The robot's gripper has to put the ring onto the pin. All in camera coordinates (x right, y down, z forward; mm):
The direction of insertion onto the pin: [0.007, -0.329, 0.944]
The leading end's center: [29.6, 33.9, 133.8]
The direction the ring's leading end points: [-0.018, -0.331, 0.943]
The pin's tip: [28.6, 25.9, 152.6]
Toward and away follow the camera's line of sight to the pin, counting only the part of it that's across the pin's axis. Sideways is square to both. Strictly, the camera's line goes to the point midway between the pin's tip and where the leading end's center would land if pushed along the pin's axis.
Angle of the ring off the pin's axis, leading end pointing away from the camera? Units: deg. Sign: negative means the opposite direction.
-1

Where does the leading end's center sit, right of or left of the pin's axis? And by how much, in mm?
1 mm right

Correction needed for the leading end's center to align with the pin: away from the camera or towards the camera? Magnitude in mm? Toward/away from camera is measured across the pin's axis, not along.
2 mm towards

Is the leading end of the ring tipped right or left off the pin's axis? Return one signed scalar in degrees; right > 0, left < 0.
-1
